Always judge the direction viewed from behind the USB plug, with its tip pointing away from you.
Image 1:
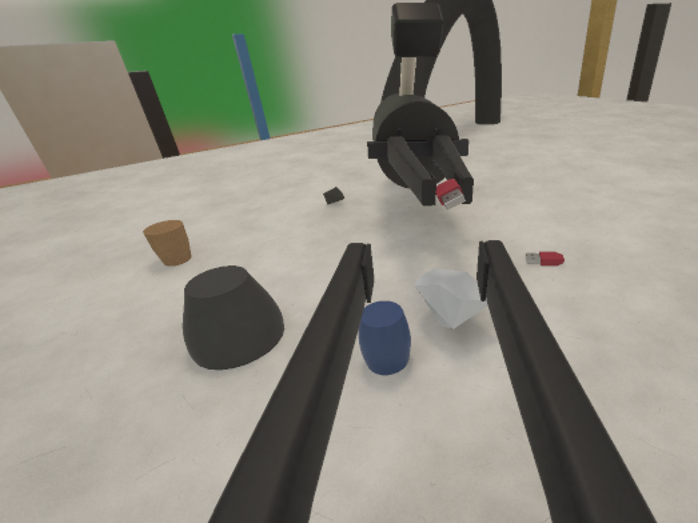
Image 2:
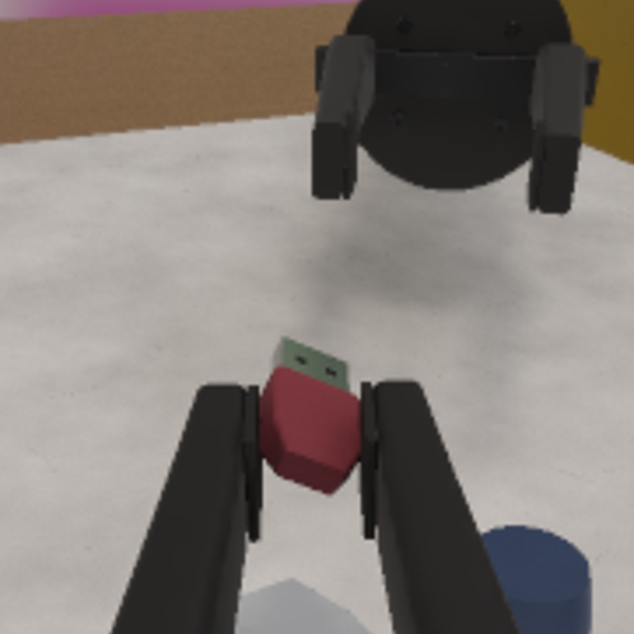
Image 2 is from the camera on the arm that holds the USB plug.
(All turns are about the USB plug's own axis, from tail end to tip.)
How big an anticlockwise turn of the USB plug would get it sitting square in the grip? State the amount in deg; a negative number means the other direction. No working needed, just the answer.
26

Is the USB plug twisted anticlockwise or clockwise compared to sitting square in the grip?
Clockwise
